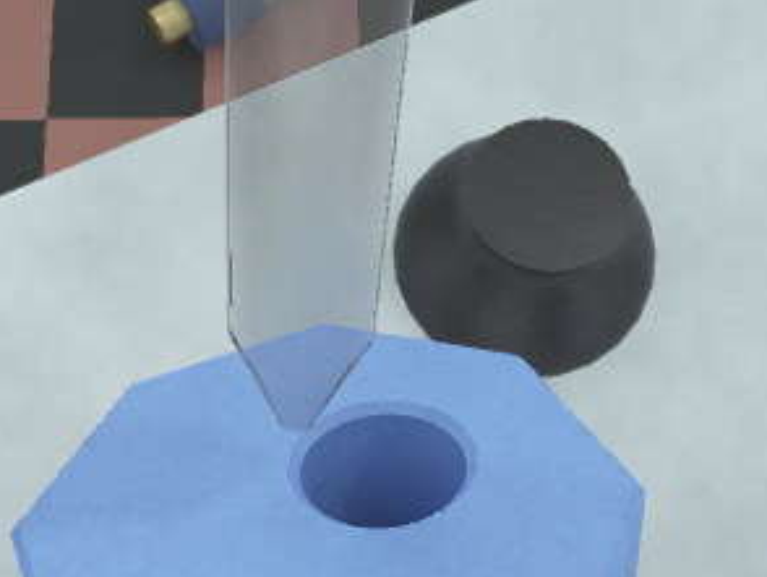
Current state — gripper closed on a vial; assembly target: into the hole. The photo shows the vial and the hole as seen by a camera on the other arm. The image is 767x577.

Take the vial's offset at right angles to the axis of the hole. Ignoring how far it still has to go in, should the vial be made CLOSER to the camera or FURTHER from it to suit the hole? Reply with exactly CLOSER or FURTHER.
CLOSER
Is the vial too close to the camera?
No.
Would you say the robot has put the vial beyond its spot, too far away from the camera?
Yes
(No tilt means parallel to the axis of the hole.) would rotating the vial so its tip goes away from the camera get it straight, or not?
no
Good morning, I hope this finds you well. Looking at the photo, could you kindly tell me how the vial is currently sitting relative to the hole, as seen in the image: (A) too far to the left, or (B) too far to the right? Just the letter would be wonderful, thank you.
A
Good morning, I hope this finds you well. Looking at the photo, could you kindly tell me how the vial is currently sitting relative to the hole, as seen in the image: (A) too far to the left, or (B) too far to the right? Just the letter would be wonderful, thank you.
A
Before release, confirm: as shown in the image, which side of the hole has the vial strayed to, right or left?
Left
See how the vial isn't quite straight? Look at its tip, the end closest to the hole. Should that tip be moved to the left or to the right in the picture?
Right
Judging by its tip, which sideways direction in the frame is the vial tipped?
Left
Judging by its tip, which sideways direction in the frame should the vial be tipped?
Right
